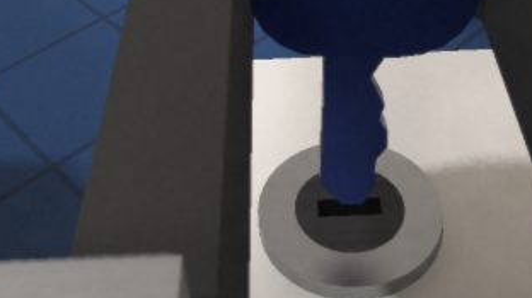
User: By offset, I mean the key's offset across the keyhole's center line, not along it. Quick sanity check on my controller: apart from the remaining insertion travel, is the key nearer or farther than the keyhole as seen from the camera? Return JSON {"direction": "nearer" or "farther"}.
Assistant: {"direction": "nearer"}
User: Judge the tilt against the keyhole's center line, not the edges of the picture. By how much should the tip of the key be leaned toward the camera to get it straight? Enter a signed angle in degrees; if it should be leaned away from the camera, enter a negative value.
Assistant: -4°
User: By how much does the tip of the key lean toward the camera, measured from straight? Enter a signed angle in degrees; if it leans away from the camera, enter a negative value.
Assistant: 4°
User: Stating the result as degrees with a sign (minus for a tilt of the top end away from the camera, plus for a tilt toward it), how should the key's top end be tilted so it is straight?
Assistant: +4°
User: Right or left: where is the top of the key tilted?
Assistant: right
